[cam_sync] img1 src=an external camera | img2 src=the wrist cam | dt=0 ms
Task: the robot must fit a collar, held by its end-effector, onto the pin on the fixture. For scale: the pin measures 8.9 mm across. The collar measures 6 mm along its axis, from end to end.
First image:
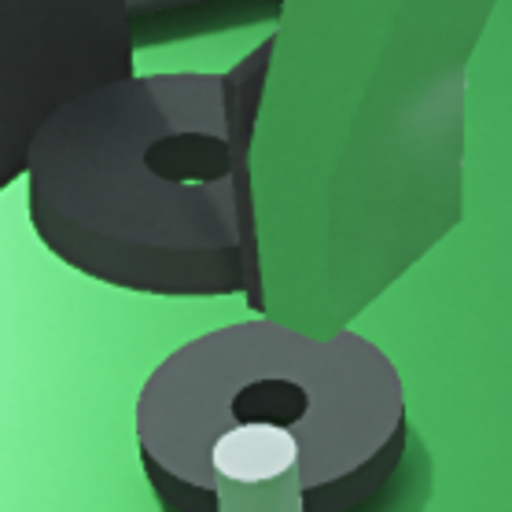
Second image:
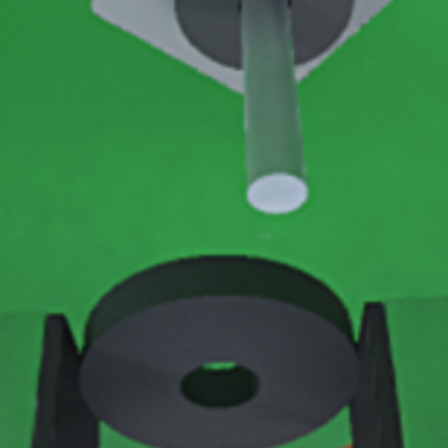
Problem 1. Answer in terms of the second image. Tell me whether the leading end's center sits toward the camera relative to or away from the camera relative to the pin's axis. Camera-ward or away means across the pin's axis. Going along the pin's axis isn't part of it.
toward
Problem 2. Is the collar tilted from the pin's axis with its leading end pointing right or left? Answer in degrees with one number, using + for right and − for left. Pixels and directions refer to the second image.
-2
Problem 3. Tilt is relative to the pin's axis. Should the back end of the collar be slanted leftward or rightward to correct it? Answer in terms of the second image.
It should be slanted leftward.
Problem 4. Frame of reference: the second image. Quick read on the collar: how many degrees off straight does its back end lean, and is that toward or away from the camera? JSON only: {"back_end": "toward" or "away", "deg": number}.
{"back_end": "toward", "deg": 7}
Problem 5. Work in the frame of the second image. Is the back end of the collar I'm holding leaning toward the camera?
Yes.
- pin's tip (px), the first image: [254, 452]
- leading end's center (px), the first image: [190, 206]
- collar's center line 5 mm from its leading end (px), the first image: [191, 167]
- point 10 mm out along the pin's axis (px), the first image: [246, 383]
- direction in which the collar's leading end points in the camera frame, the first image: [-0.10, 0.83, 0.55]
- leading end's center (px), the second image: [218, 345]
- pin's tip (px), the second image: [277, 194]
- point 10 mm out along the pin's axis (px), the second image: [281, 248]
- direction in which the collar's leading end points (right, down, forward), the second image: [-0.08, -0.73, 0.68]
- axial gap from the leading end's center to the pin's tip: 0.0276 m
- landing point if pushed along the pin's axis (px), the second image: [216, 177]
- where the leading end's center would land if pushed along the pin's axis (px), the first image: [214, 401]
